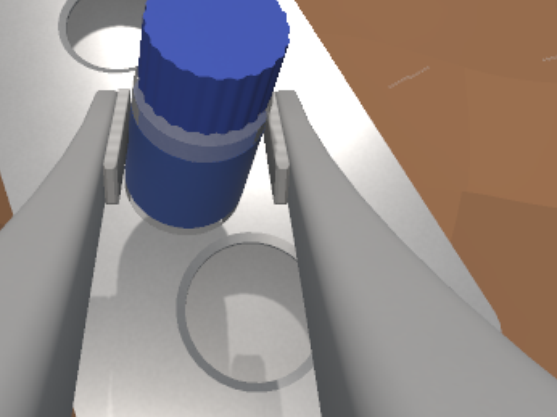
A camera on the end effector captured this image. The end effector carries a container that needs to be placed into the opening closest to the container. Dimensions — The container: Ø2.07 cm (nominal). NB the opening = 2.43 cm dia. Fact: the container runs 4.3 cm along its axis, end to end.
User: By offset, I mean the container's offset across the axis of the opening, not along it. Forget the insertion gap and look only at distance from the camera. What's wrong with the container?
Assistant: Too far from the camera.
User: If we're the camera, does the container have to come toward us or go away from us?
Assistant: toward us
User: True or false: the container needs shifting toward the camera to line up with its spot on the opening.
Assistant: True
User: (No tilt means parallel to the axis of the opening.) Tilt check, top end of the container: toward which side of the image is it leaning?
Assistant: Right
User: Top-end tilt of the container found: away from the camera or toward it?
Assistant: The top end is tilted 8° away from the camera.
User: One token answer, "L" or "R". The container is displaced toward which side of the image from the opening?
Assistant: L
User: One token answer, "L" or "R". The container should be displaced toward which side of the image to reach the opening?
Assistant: R
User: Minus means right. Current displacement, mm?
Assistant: 14.3 mm
